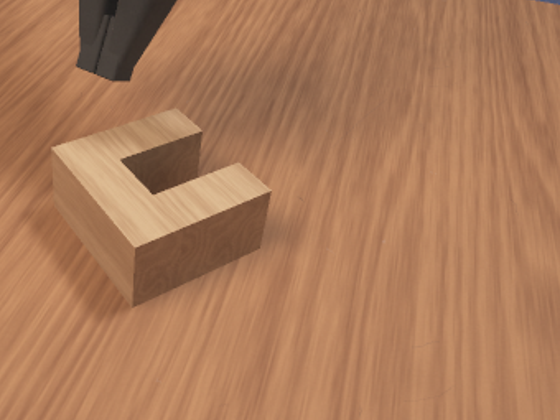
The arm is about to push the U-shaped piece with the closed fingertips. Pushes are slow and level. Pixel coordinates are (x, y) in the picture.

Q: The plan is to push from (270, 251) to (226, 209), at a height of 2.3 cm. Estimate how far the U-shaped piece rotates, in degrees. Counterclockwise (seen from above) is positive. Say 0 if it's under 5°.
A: 21
